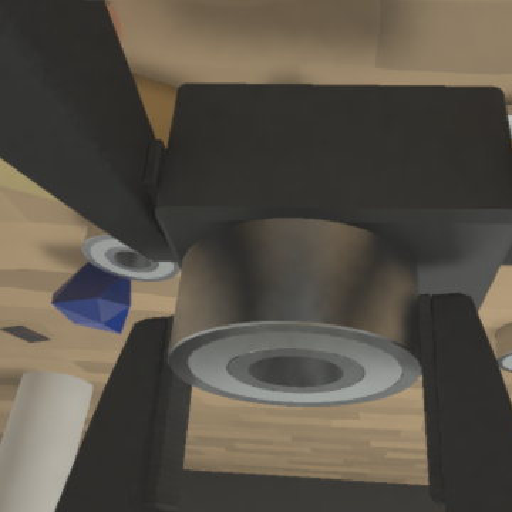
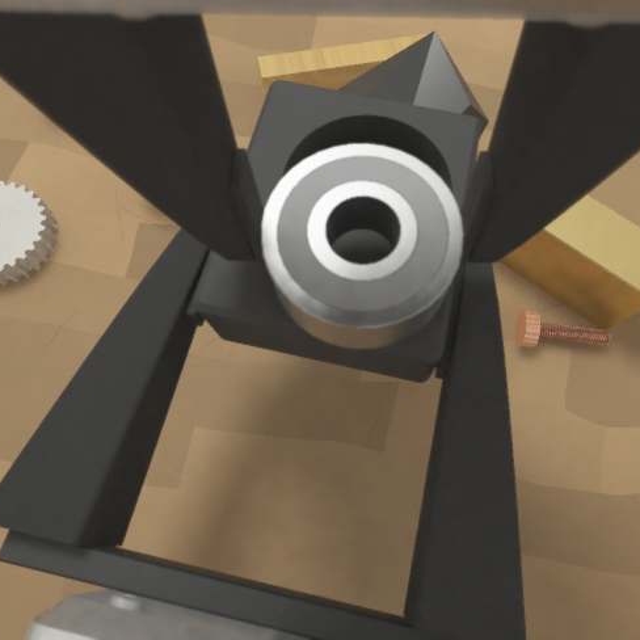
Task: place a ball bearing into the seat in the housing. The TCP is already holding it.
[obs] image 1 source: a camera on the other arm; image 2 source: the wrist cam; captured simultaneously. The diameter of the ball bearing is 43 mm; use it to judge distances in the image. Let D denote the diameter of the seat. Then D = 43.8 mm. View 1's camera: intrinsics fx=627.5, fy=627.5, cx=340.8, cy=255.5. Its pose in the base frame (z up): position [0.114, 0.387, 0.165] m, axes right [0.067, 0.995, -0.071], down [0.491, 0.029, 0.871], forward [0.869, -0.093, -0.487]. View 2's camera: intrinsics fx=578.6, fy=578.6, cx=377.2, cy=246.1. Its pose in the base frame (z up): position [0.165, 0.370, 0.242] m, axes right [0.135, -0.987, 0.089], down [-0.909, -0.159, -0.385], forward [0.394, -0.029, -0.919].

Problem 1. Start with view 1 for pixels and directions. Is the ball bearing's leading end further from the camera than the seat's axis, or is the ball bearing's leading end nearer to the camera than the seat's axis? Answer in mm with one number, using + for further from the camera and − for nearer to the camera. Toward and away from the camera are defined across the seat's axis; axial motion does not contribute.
-21.0
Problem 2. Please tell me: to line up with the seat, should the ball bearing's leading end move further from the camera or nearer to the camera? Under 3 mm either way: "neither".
Further
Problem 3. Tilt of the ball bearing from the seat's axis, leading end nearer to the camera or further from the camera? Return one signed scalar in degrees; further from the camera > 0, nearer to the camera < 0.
0
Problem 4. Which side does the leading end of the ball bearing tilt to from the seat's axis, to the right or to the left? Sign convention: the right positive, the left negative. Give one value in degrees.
1
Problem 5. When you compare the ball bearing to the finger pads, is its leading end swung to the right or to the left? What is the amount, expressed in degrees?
Right, 1°
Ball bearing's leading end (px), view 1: x=301, y=281
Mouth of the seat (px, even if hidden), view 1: x=321, y=319
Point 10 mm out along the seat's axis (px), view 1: x=320, y=363
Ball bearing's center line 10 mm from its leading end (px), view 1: x=298, y=331
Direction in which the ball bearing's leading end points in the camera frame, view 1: [0.02, -0.87, 0.49]
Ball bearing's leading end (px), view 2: x=361, y=260
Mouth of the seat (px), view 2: x=367, y=185
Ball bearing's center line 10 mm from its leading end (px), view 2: x=362, y=243
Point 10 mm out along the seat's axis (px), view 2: x=367, y=164
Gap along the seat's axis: 1.5 mm
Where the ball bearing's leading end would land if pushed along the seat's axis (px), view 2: x=361, y=262
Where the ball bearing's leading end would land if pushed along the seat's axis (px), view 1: x=301, y=273
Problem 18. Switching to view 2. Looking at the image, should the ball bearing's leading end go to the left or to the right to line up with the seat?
Right
